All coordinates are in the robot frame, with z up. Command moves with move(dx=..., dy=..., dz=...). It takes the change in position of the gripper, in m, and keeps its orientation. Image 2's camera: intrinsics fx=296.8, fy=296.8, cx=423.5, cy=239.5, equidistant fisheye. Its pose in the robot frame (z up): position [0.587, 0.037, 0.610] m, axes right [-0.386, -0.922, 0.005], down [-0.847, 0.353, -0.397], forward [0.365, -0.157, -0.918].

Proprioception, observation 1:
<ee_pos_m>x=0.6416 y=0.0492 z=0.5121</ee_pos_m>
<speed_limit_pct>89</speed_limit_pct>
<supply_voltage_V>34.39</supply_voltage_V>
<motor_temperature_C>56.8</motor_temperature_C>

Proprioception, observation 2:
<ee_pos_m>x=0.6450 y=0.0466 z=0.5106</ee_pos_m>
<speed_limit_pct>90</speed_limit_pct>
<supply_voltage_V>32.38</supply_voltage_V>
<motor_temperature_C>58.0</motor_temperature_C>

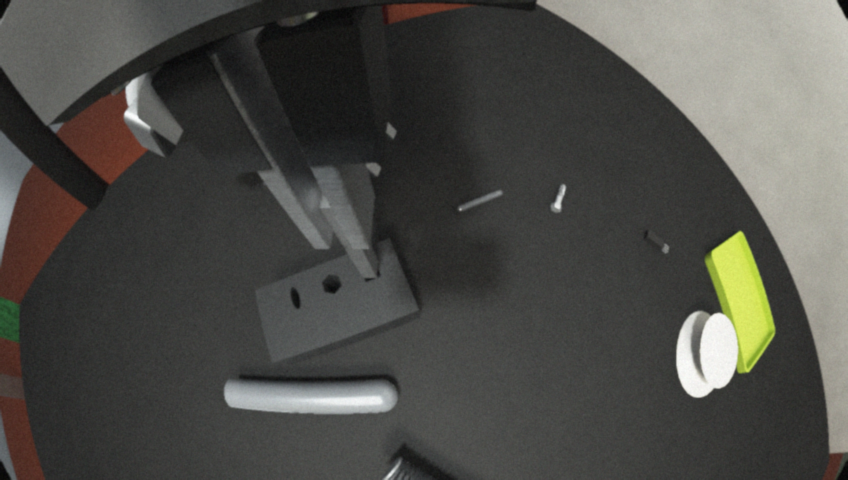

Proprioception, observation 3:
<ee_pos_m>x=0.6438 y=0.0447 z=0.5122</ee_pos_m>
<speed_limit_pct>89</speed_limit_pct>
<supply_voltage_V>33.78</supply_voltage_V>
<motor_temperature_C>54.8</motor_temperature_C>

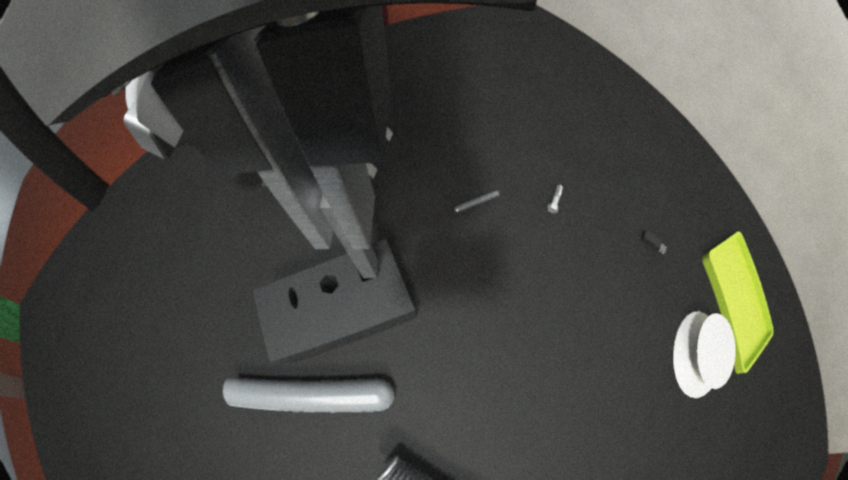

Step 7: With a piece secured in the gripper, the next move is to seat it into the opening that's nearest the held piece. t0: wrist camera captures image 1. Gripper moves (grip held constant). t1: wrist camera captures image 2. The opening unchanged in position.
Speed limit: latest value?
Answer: 89%

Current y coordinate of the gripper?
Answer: 0.0447
